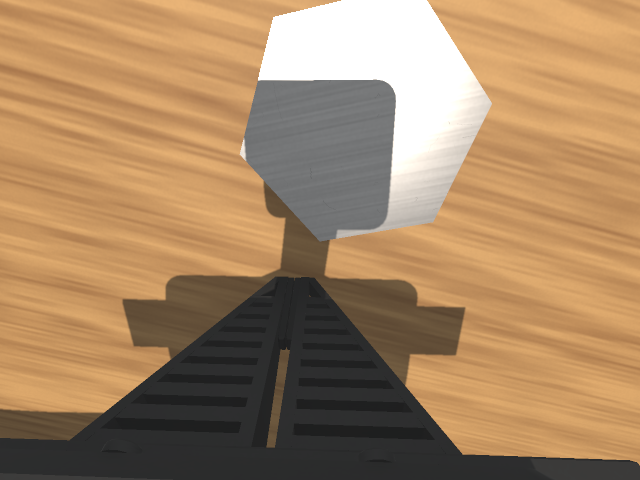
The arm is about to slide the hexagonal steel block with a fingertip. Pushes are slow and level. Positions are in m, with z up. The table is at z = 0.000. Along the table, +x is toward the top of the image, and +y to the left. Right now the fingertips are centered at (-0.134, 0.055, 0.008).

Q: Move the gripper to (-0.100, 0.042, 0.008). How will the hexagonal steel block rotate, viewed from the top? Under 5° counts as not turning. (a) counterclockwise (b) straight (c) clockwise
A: b
